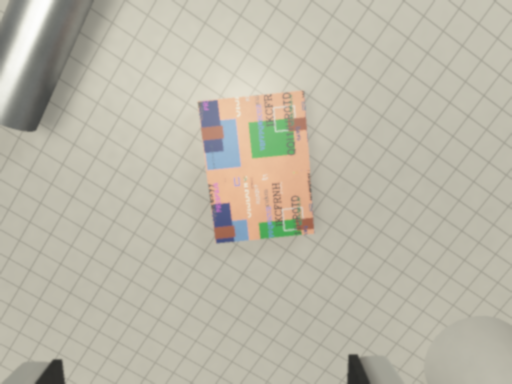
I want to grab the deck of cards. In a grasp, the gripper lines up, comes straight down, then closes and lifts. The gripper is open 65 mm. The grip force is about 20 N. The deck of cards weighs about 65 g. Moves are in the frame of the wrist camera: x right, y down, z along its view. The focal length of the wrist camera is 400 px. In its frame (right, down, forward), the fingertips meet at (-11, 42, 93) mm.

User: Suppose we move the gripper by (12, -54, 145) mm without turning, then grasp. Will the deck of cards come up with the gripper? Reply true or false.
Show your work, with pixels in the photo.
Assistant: Open fingertips: (202, 173) and (312, 172)
Their height above the table: 8 mm
Way in: clear.
The fingers overlap it by 9 mm from their tips.
Width at the pads: 59 mm
Once gripped, the pads press on it about 5° from head-on.
Weight: about 65 g
Center of mass: (257, 167), 3 mm horizontally from the middle of where it's gripped
The pads can hold that.
Answer: true

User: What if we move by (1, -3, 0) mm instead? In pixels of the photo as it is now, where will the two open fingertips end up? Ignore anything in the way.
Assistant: (69, 362) and (350, 357)
